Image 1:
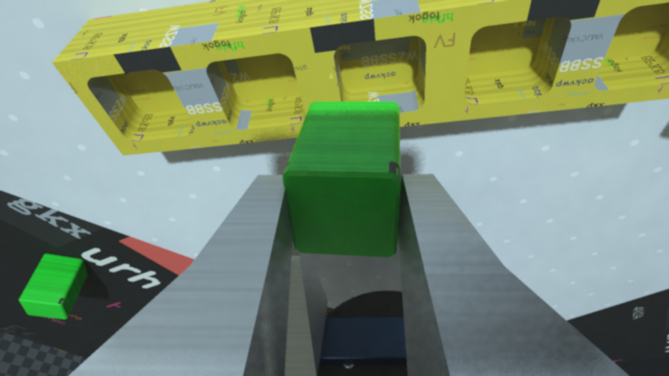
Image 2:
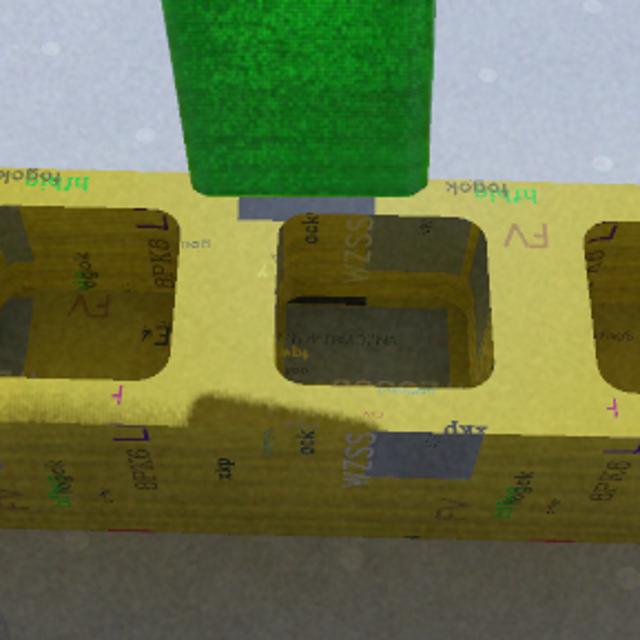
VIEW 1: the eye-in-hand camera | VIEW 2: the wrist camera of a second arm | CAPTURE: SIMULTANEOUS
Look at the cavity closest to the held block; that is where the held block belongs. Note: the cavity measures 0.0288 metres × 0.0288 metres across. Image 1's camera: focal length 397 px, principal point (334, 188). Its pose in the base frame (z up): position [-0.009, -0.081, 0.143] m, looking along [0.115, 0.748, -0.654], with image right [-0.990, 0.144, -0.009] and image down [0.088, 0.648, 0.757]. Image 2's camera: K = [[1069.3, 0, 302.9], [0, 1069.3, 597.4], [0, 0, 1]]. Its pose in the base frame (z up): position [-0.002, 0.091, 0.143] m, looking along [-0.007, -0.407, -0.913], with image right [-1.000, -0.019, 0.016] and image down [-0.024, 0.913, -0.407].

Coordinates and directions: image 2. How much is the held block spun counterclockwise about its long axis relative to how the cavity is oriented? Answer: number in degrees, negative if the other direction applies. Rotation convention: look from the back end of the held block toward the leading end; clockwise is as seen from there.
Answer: -4.2
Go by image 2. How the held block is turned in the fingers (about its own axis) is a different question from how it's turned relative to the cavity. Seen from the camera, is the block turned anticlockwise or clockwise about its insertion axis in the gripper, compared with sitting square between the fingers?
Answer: Anticlockwise
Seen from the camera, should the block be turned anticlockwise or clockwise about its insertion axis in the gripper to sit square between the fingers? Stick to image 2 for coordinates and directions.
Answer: Clockwise
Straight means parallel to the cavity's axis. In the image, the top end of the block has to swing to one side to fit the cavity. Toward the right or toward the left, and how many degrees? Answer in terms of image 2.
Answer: Toward the right, 5.5°
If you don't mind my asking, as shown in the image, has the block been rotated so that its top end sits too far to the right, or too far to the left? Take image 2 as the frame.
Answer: Its top end sits 5.5° too far to the left.
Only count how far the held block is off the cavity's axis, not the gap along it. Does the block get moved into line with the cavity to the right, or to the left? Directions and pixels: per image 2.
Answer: right
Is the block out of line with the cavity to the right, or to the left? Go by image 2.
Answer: left
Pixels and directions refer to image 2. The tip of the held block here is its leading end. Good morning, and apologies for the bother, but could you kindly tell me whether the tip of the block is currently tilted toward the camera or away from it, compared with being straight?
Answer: Toward
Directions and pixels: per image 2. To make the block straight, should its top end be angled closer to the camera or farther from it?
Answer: It should be angled closer to the camera.
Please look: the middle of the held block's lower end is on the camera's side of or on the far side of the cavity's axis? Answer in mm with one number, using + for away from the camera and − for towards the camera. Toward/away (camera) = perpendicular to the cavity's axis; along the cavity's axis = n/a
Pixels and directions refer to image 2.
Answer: -1.1
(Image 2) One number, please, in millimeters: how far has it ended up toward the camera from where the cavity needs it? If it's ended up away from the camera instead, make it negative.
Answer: +1.1 mm
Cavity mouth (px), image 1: (381, 80)
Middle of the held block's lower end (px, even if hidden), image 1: (354, 139)
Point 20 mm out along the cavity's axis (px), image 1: (385, 119)
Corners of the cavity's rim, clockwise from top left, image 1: (331, 46), (426, 33), (424, 110), (343, 118)
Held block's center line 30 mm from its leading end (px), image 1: (344, 206)
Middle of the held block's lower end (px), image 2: (317, 135)
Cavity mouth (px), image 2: (383, 297)
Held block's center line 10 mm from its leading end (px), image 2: (312, 44)
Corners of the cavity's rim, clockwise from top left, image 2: (278, 212), (485, 217), (496, 390), (272, 384)
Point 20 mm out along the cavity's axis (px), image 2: (397, 183)
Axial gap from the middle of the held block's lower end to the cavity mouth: 27.1 mm
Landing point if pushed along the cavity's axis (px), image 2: (311, 298)
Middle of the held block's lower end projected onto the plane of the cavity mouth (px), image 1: (352, 84)
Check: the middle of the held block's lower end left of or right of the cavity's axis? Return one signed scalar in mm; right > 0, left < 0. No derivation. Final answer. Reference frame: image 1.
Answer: -9.5
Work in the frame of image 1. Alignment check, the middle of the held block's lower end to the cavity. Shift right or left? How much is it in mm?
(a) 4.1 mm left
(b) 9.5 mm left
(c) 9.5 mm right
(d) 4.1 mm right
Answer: c
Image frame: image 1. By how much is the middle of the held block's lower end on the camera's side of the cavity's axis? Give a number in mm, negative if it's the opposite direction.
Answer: -0.6
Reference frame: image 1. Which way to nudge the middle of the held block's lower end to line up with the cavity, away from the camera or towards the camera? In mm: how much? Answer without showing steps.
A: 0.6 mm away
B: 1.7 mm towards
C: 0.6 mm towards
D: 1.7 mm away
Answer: C
